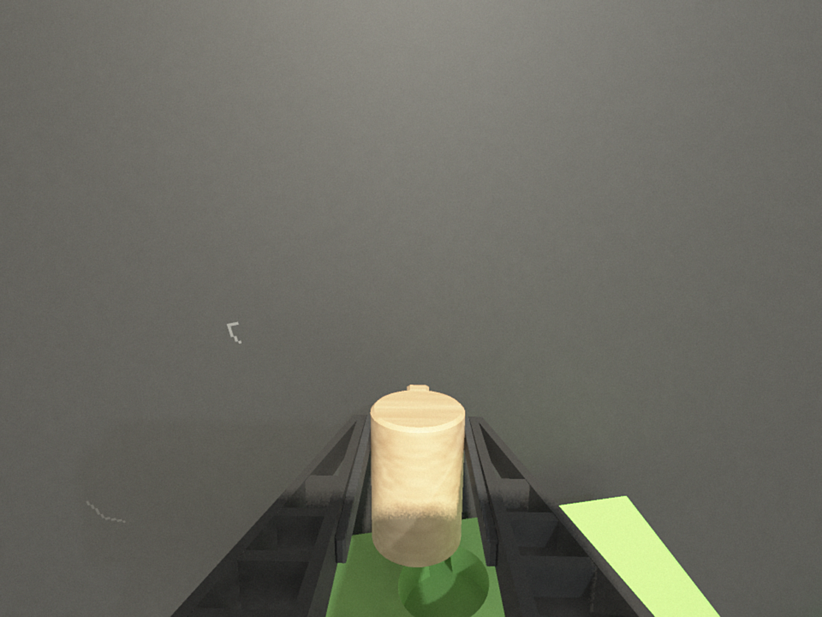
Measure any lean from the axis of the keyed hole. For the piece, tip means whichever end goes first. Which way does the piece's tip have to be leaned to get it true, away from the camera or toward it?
Away
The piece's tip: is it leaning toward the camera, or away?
toward
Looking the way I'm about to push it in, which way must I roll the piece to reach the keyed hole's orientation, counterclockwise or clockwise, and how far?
Counterclockwise, 4°.
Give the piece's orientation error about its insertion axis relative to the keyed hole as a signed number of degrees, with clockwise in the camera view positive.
4°
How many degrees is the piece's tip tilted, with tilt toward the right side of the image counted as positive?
-7°
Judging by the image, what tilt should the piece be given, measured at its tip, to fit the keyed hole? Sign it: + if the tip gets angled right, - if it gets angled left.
7°
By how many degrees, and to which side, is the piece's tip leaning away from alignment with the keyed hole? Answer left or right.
7 degrees, left
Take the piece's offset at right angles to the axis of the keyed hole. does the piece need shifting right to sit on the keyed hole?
yes
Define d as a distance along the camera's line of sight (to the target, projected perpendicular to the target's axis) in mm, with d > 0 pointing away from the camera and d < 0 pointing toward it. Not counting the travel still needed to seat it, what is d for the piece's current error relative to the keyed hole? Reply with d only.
3.3
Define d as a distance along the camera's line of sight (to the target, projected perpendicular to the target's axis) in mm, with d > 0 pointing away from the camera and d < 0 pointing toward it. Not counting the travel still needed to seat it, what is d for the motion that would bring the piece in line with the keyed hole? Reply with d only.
-3.3
